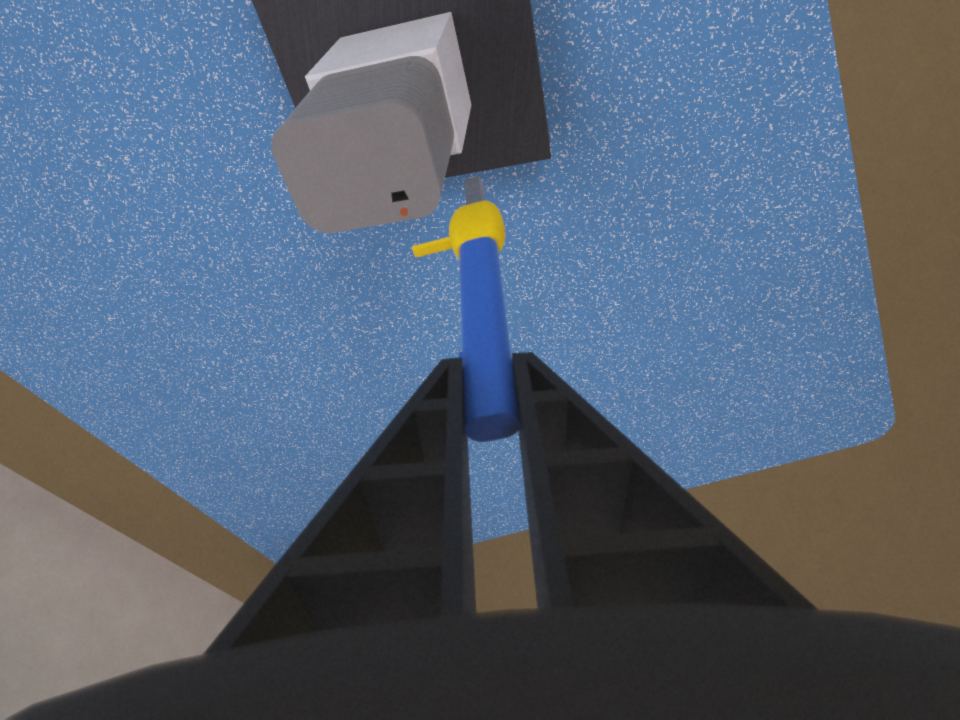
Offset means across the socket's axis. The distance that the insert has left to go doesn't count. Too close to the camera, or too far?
Too close.

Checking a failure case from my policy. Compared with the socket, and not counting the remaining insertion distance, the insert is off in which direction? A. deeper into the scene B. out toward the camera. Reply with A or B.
B

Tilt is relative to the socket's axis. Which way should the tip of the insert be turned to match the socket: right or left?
Right

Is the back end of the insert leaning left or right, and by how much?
Right, 6°

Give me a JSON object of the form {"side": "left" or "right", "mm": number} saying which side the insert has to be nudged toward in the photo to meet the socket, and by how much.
{"side": "left", "mm": 15.2}
